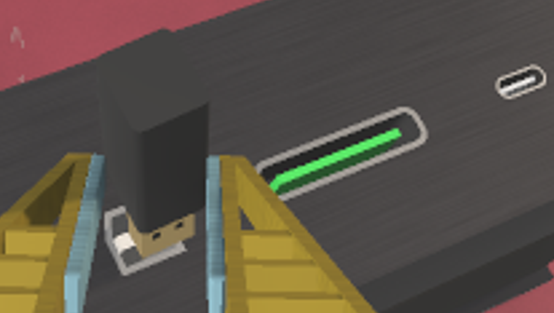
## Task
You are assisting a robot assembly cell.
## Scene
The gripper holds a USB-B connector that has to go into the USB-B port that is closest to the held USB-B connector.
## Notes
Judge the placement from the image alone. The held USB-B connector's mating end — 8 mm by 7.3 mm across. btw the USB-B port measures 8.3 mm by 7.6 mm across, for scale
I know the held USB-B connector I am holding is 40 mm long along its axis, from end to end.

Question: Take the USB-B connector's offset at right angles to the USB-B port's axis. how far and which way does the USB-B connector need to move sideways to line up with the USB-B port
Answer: 1.6 mm left
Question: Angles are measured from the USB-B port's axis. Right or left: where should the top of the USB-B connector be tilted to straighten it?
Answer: right
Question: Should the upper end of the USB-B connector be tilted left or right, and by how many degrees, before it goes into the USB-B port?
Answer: Right, 14 degrees
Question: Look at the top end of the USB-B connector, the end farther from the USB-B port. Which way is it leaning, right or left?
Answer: Left
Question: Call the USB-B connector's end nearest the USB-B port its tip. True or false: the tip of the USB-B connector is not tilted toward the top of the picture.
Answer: True
